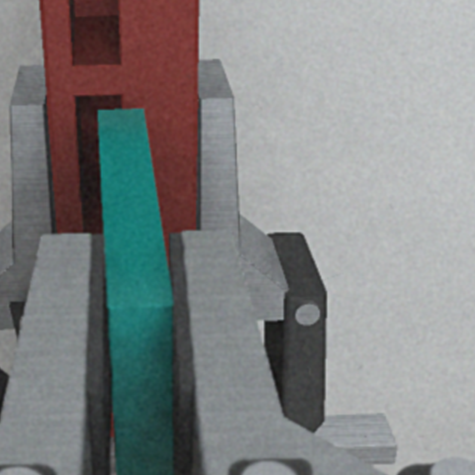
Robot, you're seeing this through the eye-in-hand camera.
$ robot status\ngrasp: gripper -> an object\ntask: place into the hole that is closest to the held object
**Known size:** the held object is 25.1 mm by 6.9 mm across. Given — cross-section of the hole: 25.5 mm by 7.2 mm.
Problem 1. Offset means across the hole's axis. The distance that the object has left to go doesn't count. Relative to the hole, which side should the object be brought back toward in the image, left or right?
Left

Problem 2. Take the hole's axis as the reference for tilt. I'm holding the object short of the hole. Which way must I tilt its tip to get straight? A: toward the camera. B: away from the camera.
A
